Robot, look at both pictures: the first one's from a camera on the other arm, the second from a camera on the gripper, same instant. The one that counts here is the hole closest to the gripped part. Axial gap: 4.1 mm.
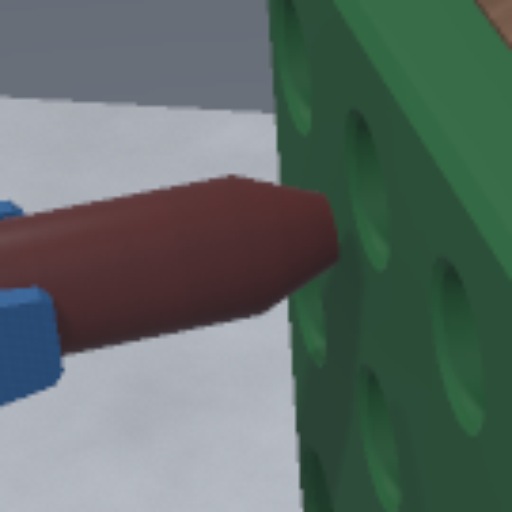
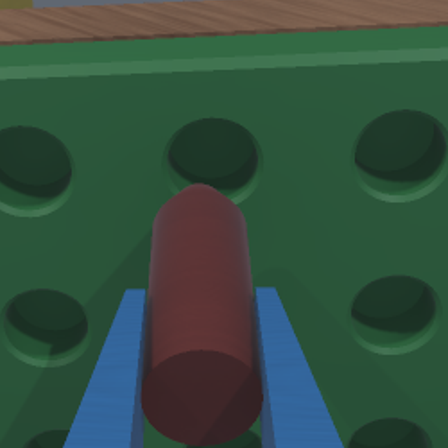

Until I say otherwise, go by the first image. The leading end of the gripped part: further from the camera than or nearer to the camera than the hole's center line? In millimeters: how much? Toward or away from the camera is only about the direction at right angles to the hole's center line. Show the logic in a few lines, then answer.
The first image: tip at (329, 228), hole at (366, 189)
The second image: tip at (199, 203), hole at (212, 164)
Let g be the gap along the axis, d the offset away from the first image's camera, and s the offset downward in the first image
s ≈ 3.8 mm
In the first image it looks 5.2 mm out along the axis: 0.98 g + 0.21 d = 5.2
In the second image it looks -2.9 mm across the axis (right is positive): -0.86 d + 0.5 s = -2.9
Solving: g = 4.1 mm, d = 5.6 mm
Answer: Further, 5.6 mm
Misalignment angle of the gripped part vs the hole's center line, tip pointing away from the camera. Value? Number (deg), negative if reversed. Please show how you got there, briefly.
If it were straight, the gripped part would be seen about 79° from end-on
It's seen about 80° from end-on
Its back end leans 80 - 79 = 1° further from the camera, so its tip points nearer to the camera
Answer: -1
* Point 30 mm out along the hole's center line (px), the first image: (117, 232)
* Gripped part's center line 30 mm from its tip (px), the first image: (84, 277)
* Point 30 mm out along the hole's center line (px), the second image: (216, 243)
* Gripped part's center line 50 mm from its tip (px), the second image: (201, 374)
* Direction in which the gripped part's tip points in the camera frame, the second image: [0.00, -0.44, 0.90]
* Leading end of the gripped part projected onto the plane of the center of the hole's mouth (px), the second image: (199, 193)
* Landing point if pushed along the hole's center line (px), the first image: (362, 222)
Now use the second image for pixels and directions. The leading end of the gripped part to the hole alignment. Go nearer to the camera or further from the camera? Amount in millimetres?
Nearer, 6.1 mm
